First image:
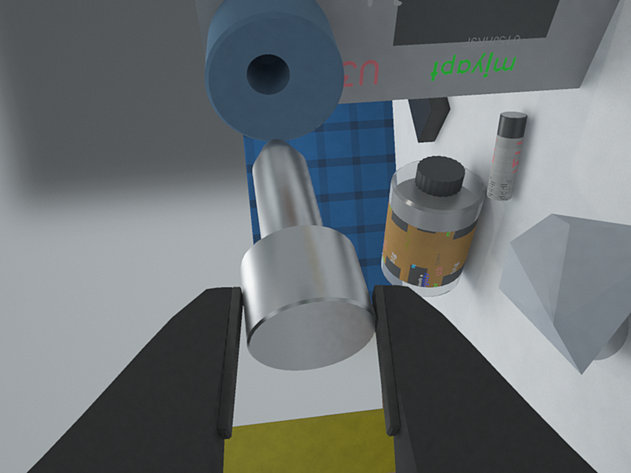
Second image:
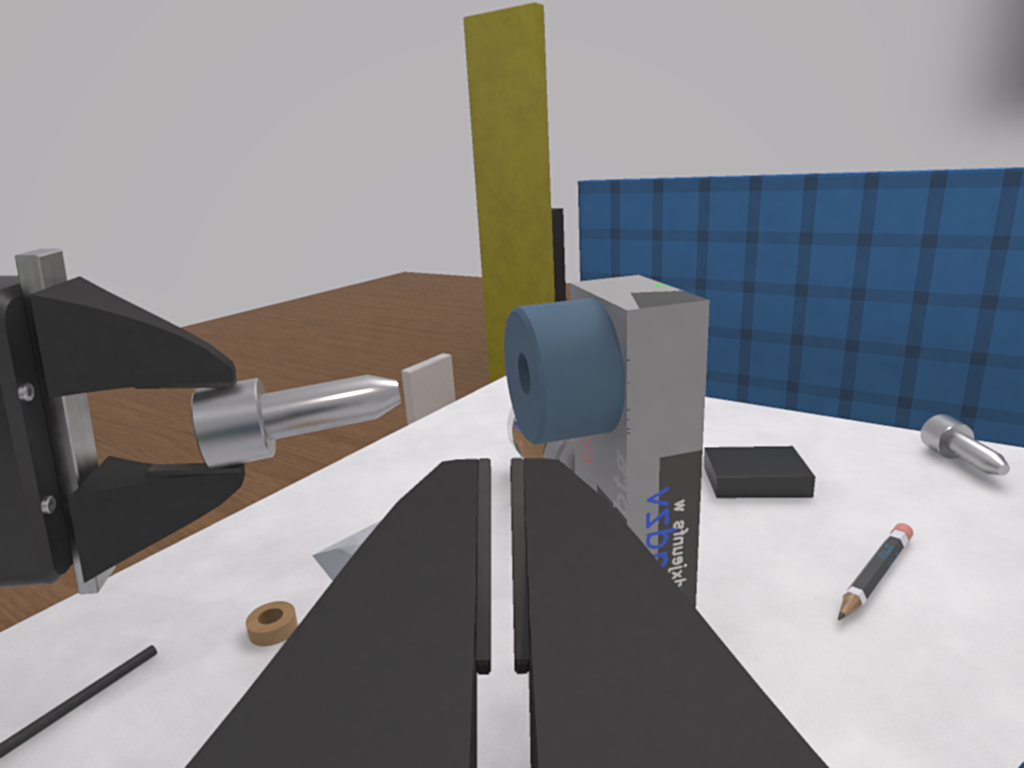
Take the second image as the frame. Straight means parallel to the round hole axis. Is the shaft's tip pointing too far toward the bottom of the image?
No
